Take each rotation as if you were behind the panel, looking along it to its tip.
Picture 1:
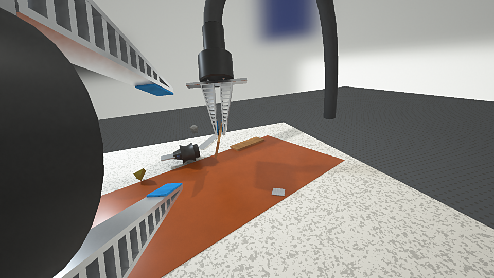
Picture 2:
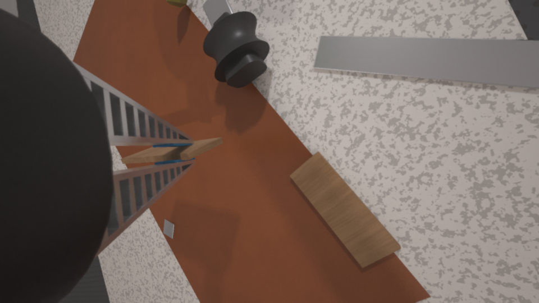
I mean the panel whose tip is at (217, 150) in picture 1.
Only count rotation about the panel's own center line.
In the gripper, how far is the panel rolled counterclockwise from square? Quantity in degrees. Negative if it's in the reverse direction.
17
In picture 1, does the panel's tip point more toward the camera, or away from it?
toward
